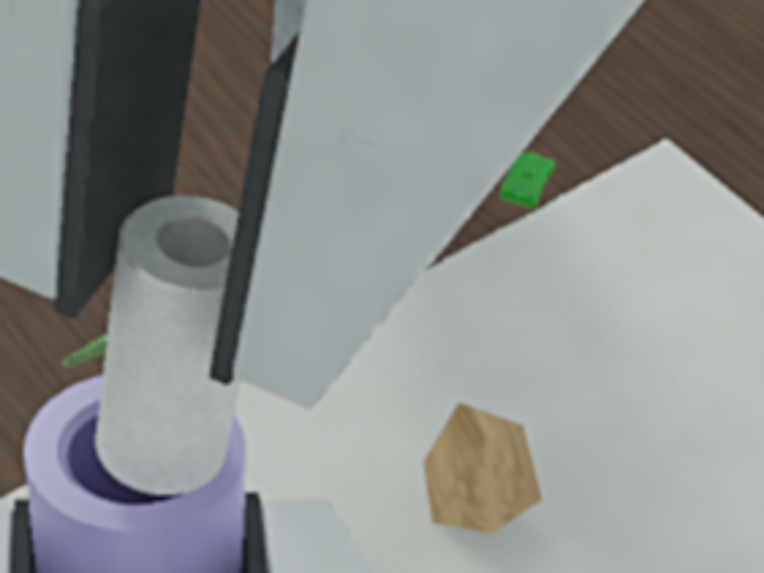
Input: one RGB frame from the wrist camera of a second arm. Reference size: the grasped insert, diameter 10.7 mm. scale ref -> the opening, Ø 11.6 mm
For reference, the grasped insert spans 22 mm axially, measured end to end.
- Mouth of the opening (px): (136, 447)
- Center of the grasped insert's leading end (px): (161, 444)
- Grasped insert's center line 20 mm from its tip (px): (189, 266)
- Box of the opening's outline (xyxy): [66, 399, 205, 498]
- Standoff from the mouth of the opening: 1 mm
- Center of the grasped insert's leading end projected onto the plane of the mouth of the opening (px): (161, 451)
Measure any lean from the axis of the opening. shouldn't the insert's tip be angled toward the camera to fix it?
yes
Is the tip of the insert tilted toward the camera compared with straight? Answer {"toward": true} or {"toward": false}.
{"toward": false}
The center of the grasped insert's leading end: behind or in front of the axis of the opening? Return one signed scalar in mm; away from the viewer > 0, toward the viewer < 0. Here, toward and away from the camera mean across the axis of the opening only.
0
